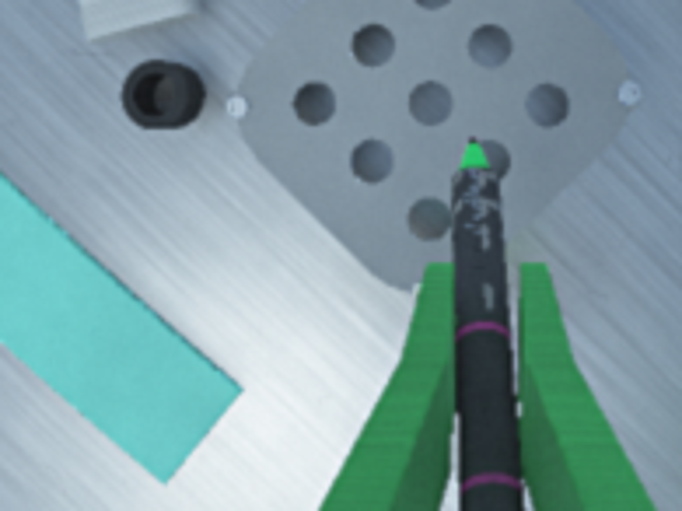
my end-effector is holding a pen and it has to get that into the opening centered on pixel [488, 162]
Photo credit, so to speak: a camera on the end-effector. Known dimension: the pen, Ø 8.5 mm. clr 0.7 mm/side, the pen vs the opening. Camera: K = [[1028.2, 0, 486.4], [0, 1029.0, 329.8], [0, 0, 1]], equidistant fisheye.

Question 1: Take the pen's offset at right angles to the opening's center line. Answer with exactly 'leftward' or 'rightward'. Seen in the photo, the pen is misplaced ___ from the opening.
leftward
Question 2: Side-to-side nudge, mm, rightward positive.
3.5 mm
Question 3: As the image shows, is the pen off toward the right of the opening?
No
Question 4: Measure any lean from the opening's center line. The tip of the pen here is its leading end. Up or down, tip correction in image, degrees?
Down 34°
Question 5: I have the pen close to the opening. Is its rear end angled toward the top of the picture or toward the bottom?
Bottom
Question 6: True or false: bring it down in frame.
True
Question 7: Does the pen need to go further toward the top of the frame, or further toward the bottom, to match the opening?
Further toward the bottom
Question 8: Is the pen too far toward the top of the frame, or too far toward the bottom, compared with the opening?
Too far toward the top
